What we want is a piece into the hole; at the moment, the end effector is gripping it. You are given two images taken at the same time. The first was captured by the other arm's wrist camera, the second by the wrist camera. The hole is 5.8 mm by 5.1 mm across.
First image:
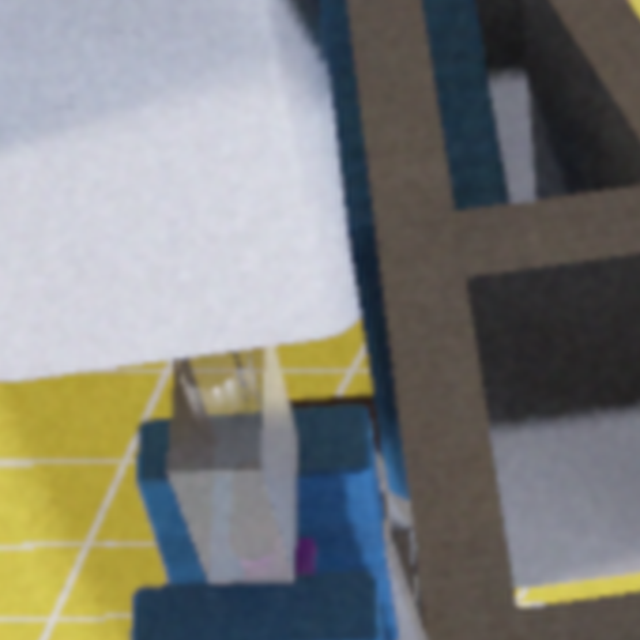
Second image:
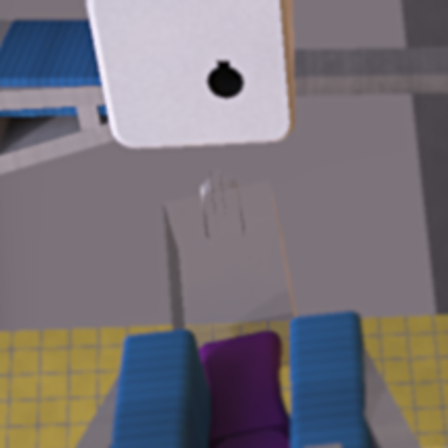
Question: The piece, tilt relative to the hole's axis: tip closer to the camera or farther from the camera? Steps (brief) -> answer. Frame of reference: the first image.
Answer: Tip at (208, 362)
30 mm back along its center line: (253, 508)
If it were straight, that would be at (257, 542)
The difference has a component of 33.1 px farther from the camera
At about 11.01 px/mm, that's 33.1 / 11.01 = 3.0 mm
Its rear end leans asin(3.0 / 30) = 6° that way, so its tip points closer to the camera
Answer: closer
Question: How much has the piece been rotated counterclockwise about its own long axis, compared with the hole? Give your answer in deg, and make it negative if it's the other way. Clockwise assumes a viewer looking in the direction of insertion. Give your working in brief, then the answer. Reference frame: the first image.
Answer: Across its tip, its midline runs from (173, 363) to (243, 361)
Matched to the hole, that would run from (173, 367) to (243, 357)
So it's rolled about 7° counterclockwise
Answer: 7
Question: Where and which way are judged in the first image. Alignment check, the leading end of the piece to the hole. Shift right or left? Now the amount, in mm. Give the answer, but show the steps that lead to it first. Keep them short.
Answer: Tip at (208, 362), hole at (117, 140)
Gap along the axis ≈ 29.8 mm
Pushed straight in, it lands at (146, 131)
Its miss has a component of 29.8 px right
Scale that way ≈ 15.63 px/mm
Offset = 29.8 / 15.63 = 1.9 mm
Answer: left, 1.9 mm
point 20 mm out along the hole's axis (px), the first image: (164, 301)
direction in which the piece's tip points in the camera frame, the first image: [-0.07, -0.58, -0.81]
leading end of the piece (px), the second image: (219, 190)
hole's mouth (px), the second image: (225, 82)
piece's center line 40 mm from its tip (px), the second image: (248, 414)
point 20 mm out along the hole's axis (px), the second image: (221, 160)
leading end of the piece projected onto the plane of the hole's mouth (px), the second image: (226, 69)
